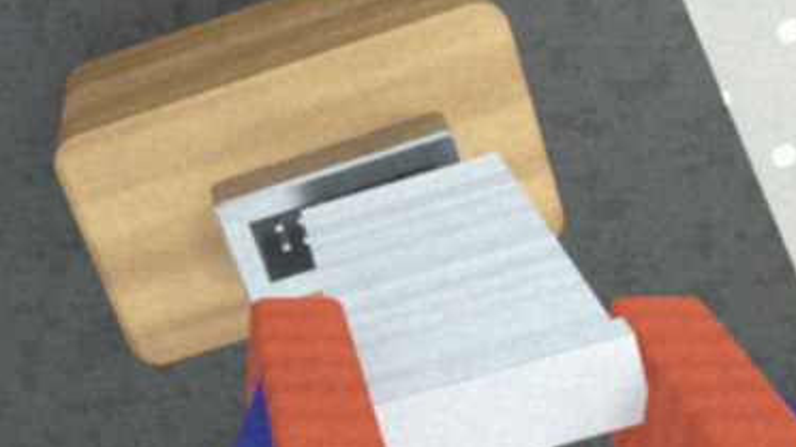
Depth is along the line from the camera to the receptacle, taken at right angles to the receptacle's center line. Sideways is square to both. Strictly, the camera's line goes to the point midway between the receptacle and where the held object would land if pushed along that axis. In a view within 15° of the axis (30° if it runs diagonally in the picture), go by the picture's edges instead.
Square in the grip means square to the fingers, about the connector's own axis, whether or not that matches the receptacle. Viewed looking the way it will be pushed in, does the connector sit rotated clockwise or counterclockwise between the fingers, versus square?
counterclockwise

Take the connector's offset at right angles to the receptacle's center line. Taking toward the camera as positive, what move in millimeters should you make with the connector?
-2.3 mm

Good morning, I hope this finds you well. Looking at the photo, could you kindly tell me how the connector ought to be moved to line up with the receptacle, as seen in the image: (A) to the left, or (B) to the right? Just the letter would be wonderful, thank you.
A

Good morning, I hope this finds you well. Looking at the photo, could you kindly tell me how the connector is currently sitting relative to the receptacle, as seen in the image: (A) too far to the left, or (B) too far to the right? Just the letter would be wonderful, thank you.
B

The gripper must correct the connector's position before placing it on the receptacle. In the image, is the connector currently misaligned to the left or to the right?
To the right
